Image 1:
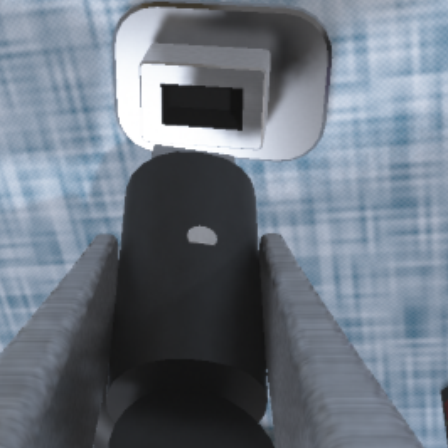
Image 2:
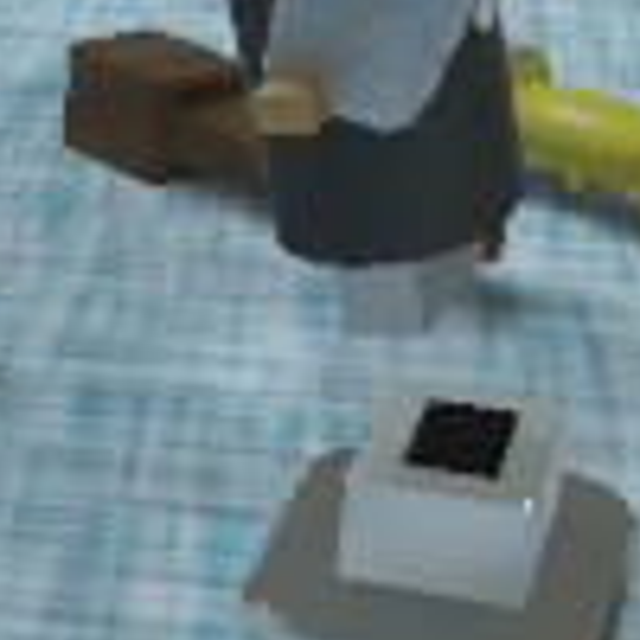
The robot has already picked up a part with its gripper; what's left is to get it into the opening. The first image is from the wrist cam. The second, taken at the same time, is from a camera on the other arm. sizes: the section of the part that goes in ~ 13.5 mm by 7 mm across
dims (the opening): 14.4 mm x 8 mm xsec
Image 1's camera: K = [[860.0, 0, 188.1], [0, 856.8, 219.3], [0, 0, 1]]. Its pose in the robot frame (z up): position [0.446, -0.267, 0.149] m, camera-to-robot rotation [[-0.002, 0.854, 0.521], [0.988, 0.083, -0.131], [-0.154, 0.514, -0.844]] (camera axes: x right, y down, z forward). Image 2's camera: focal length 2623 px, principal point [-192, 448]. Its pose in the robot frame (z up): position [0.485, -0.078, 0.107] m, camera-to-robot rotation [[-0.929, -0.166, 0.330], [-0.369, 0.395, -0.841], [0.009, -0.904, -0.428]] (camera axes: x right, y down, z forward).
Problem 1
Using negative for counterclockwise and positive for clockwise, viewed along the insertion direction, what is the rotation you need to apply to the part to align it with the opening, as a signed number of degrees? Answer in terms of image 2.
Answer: -12°
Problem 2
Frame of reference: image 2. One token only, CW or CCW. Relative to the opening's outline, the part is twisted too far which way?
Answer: CW
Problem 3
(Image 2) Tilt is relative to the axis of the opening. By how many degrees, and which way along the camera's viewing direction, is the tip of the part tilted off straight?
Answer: 6° away from the camera
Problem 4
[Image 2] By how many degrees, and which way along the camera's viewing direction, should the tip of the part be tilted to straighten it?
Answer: 6° toward the camera
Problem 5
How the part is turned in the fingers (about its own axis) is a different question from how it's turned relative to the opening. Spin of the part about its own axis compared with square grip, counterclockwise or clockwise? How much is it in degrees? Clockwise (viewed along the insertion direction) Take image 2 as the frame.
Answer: Clockwise, 12°
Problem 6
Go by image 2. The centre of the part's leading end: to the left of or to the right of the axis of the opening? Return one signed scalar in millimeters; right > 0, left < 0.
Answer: -5.1
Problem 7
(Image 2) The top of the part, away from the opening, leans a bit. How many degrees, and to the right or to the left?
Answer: 15° to the left
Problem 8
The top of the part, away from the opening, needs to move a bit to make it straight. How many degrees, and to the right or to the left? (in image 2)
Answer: 15° to the right
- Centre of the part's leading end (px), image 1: [190, 164]
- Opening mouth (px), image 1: [201, 107]
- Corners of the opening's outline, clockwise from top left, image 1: [160, 83], [243, 88], [242, 130], [161, 125]
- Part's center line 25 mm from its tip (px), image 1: [188, 278]
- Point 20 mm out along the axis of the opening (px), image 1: [183, 159]
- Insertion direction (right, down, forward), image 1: [0.15, -0.51, 0.84]
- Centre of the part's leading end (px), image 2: [416, 298]
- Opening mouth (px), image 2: [461, 437]
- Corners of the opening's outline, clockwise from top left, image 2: [428, 397], [521, 412], [497, 480], [399, 464]
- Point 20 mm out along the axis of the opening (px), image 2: [490, 215]
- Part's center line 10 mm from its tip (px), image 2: [396, 190]
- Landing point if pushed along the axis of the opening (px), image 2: [401, 427]
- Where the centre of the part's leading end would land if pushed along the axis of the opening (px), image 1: [200, 133]
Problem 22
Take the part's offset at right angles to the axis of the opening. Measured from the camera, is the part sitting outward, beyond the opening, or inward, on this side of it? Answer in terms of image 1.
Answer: Outward
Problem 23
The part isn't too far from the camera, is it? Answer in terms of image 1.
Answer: Yes, it is.
